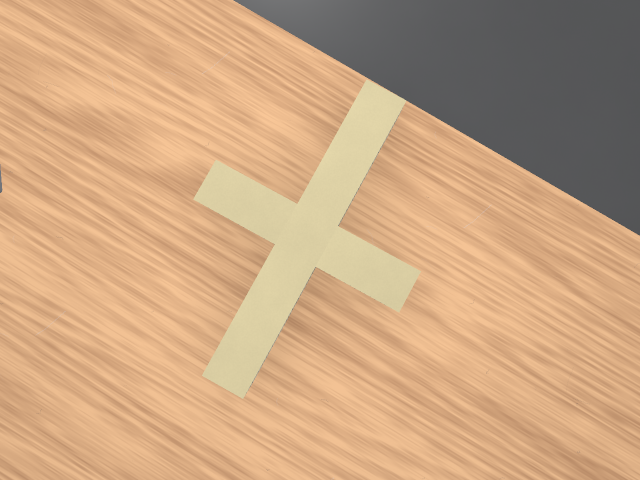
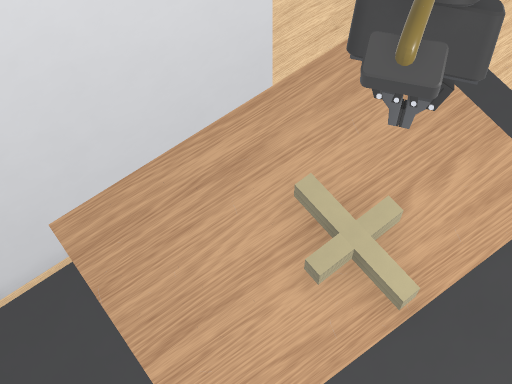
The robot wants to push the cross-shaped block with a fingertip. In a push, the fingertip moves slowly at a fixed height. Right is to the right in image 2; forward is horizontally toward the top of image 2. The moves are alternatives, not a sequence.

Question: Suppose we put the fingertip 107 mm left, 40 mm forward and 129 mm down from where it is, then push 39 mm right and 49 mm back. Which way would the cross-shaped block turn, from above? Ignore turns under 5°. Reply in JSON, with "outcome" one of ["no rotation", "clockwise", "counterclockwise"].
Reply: {"outcome": "no rotation"}

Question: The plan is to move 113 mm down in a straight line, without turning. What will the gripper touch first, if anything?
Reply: Nothing

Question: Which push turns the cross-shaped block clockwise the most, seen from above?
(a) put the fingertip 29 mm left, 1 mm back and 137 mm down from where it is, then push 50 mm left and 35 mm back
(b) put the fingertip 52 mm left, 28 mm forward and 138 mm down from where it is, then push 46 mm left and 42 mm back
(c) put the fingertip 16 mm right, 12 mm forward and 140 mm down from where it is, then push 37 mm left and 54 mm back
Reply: (c)
